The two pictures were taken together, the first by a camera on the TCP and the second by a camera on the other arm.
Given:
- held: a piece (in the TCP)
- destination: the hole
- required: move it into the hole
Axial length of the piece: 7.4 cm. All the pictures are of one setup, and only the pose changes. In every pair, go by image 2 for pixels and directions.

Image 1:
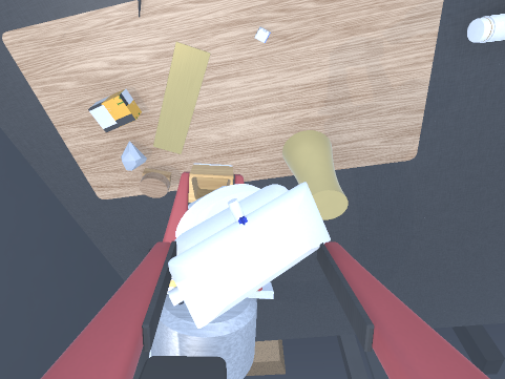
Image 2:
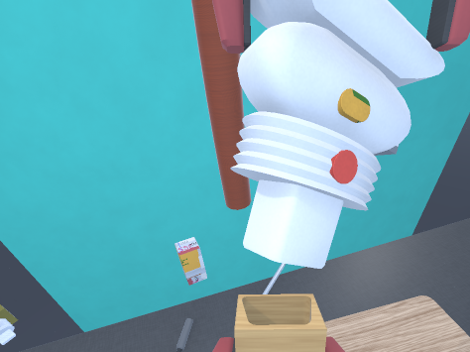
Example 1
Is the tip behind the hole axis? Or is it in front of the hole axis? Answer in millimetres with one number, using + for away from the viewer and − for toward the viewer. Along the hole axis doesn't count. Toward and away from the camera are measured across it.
-2.0
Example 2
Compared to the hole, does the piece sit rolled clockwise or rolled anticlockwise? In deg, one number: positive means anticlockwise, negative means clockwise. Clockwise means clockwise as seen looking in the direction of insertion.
26
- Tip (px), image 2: (286, 258)
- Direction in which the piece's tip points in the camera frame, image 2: [-0.25, 0.96, 0.11]
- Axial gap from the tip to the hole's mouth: 20.6 mm

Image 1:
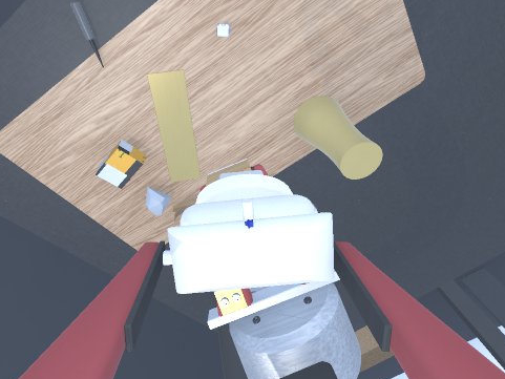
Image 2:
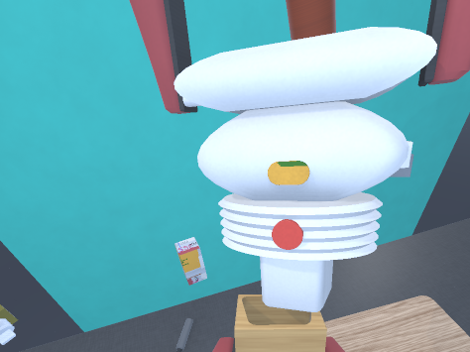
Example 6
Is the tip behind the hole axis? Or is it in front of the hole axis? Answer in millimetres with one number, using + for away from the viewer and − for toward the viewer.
4.1
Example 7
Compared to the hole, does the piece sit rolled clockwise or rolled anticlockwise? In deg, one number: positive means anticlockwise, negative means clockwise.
-16
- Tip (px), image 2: (294, 295)
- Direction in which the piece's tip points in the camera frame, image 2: [0.06, 0.93, 0.37]
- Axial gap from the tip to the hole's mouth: 3.2 mm

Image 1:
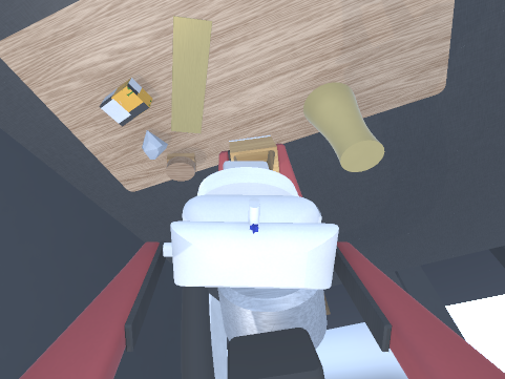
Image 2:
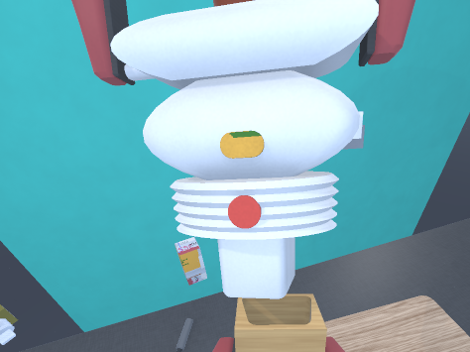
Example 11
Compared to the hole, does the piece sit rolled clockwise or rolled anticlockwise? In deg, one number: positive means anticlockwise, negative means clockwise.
-8
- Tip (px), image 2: (257, 285)
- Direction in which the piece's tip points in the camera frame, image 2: [0.06, 0.94, 0.33]
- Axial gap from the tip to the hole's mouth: 9.7 mm
